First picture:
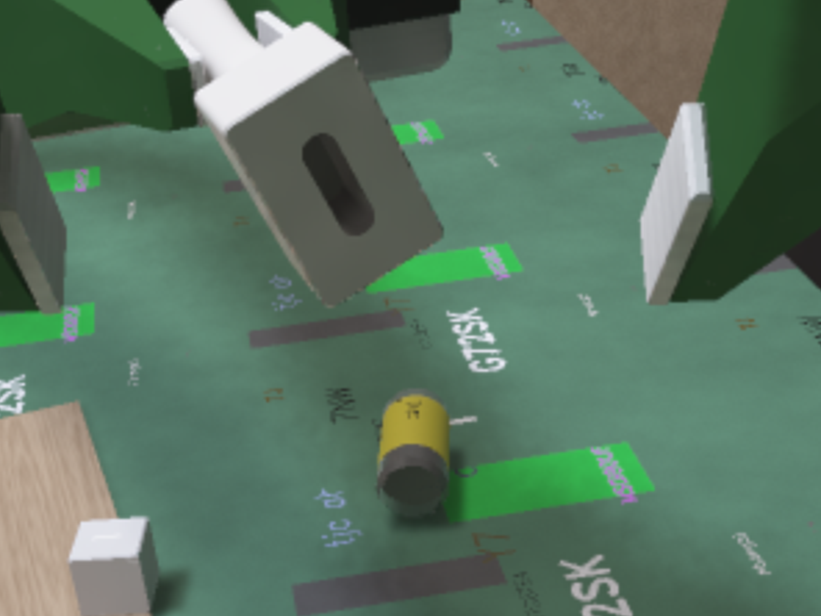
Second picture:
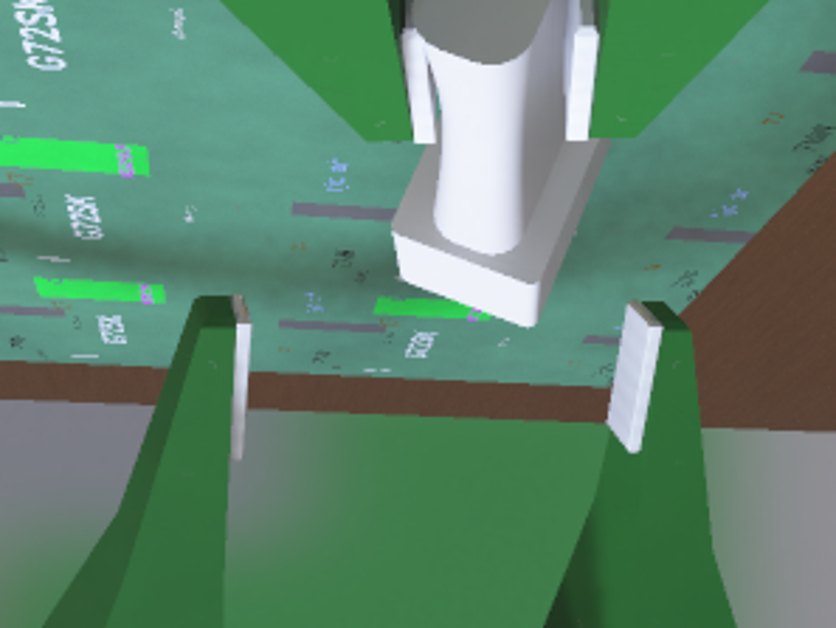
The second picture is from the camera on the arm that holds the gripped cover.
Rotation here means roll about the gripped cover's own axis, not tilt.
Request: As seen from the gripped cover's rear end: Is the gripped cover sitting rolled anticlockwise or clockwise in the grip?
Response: clockwise

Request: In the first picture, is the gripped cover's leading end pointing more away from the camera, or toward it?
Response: toward

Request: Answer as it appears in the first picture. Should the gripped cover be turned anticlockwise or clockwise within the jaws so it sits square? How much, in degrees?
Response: clockwise, 22.7°
